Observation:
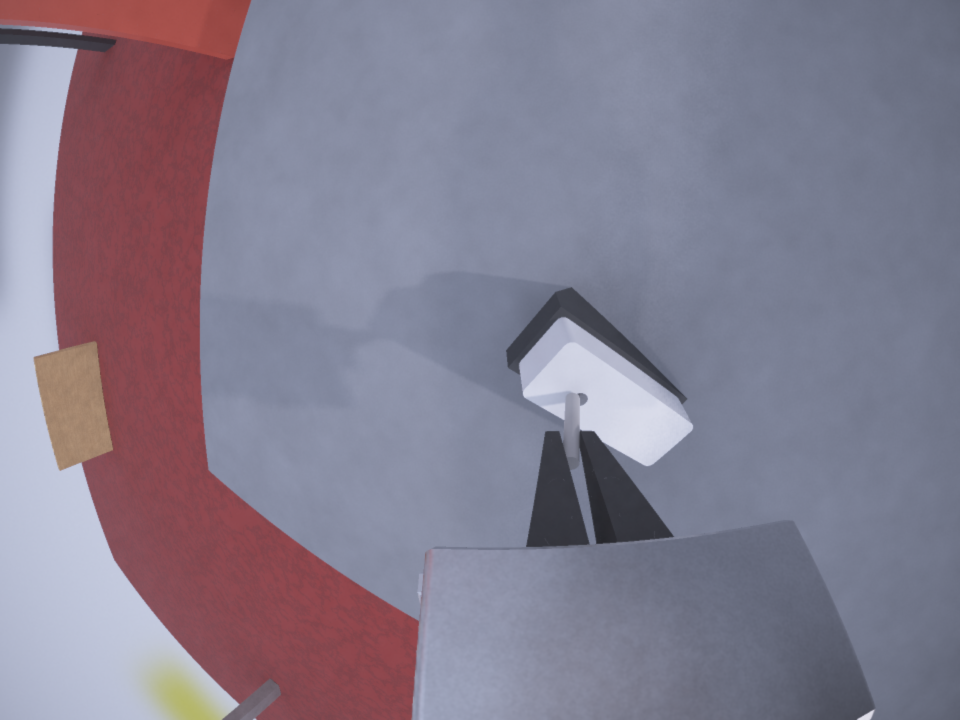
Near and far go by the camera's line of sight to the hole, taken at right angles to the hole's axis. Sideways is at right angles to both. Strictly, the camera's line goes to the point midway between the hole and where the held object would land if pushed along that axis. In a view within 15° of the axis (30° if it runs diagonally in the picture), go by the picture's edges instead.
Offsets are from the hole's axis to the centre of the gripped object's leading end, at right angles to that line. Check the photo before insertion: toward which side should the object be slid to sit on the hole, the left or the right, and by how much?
The right, 2.5 mm

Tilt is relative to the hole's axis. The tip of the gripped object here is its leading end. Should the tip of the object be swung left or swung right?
It should be swung left.

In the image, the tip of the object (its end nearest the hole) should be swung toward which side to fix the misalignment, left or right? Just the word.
left

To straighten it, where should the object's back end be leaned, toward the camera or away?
It should be leaned away from the camera.

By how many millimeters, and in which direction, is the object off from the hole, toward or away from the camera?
3.0 mm toward the camera
